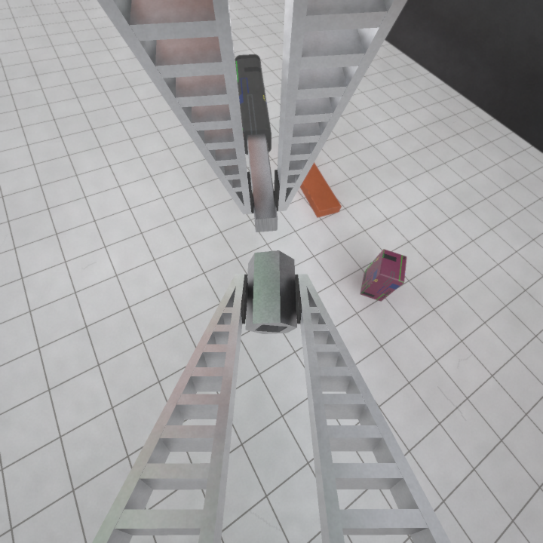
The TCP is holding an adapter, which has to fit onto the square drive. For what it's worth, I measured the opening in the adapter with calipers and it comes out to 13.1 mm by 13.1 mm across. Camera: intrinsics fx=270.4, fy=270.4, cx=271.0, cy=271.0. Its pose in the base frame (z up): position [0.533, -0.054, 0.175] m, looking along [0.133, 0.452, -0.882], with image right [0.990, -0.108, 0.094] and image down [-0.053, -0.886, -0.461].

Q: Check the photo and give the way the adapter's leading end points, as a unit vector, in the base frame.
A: [0.10, 0.99, 0.04]
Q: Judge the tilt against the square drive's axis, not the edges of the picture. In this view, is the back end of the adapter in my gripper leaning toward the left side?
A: Yes
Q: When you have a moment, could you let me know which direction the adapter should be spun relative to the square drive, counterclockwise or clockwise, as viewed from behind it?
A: Counterclockwise
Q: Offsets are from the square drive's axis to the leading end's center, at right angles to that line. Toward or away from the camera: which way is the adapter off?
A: Away from the camera
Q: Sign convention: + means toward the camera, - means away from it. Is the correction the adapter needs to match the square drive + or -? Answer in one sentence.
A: The correction is +.
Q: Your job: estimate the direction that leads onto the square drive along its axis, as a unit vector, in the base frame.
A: [0.00, 1.00, 0.03]
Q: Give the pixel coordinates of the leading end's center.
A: [270, 261]
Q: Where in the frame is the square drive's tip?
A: [266, 225]
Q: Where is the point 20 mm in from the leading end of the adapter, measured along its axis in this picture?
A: [270, 295]
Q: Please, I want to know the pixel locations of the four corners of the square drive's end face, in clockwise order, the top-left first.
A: [254, 219], [277, 217], [277, 230], [255, 232]
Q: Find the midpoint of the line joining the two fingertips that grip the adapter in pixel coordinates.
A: [271, 281]
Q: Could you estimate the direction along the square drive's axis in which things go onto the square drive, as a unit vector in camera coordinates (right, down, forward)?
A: [-0.10, -0.90, 0.42]
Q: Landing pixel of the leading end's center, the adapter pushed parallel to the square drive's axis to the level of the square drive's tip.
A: [267, 229]
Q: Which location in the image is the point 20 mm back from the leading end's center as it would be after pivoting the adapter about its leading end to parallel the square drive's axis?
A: [274, 295]
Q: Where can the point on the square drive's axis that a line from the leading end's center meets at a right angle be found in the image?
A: [270, 257]
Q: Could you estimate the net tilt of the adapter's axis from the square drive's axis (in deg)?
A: 6
